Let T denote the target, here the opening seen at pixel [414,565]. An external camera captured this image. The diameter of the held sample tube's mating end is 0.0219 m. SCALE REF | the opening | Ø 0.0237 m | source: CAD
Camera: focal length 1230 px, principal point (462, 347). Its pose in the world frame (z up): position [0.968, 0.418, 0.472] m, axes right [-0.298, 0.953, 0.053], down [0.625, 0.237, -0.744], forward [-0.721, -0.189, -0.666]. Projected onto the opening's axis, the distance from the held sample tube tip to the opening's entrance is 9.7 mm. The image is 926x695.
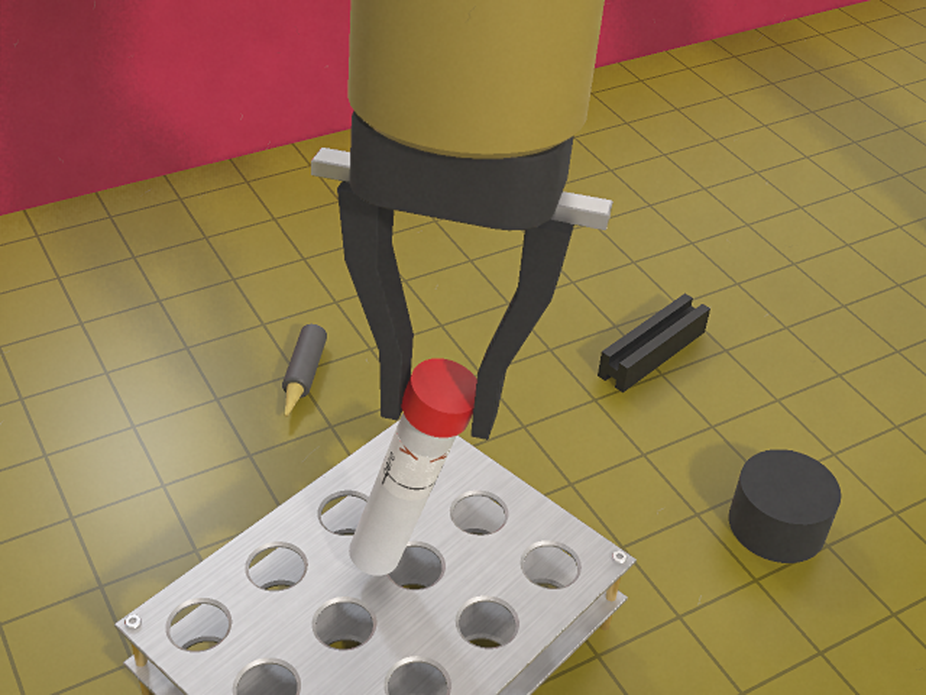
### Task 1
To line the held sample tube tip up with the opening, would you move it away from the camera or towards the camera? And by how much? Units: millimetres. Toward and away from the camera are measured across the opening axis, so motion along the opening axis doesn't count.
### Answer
Away, 2 mm

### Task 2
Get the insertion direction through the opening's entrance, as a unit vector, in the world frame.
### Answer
[0.00, 0.00, -1.00]

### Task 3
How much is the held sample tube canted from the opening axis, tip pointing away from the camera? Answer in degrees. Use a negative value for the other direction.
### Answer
4.0

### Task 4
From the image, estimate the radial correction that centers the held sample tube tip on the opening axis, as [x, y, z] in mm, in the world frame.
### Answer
[-7.8, 15.9, 0.0]

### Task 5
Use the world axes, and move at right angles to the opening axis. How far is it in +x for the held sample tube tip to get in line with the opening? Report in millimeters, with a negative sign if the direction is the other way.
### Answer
-8

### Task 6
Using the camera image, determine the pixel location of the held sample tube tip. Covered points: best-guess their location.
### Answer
(373, 554)

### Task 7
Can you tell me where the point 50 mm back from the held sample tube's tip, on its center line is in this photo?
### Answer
(403, 484)

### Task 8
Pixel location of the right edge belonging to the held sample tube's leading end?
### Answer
(396, 558)

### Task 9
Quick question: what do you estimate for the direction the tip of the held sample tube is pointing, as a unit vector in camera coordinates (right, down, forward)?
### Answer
[-0.29, 0.67, 0.68]

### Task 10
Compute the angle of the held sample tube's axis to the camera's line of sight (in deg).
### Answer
36.4°

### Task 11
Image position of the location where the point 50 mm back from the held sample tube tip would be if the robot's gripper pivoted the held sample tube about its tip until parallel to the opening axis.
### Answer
(374, 474)

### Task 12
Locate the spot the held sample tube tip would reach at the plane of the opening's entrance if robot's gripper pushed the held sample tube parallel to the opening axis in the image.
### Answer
(373, 569)
